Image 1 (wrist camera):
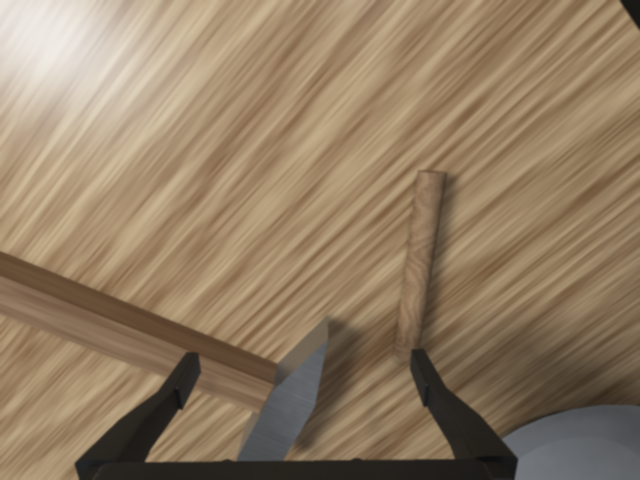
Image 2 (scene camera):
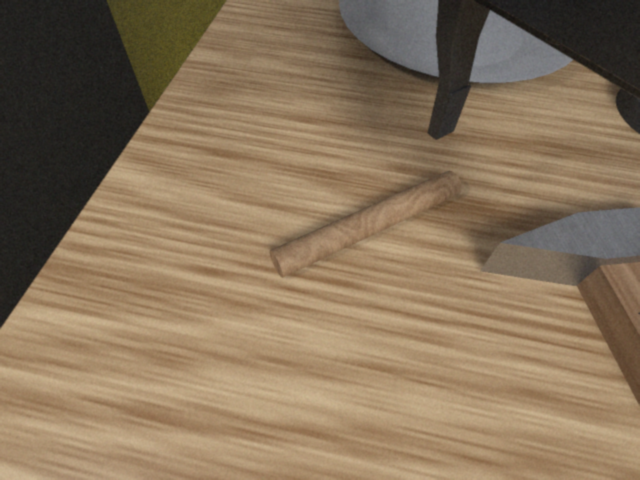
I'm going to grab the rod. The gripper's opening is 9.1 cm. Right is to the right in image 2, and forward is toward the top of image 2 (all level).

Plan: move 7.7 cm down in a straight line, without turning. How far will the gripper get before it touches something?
All the way
